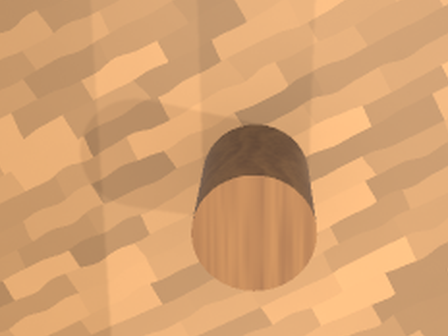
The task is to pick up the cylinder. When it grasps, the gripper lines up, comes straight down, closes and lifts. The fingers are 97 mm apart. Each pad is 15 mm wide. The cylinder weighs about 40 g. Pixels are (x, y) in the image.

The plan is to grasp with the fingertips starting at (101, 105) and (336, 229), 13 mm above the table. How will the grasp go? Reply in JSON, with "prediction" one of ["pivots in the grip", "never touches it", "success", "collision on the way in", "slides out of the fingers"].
{"prediction": "success"}
